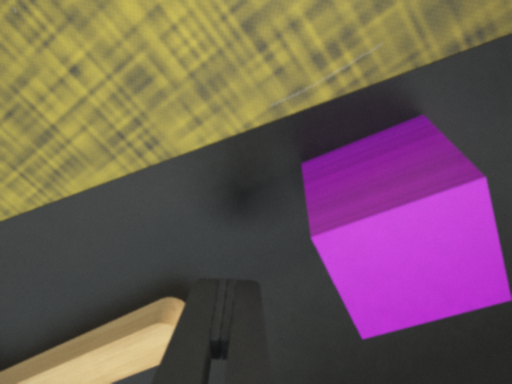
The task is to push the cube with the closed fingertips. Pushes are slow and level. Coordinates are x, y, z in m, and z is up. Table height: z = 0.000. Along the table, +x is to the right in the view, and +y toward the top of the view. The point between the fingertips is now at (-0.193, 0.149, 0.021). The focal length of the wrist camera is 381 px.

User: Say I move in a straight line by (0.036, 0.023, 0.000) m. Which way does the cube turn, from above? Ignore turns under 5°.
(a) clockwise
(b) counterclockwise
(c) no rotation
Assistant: a

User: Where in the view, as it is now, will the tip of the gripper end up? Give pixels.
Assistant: (369, 224)

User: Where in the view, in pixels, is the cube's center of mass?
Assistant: (393, 223)

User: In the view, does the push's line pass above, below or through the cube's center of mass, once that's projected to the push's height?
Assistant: Above it
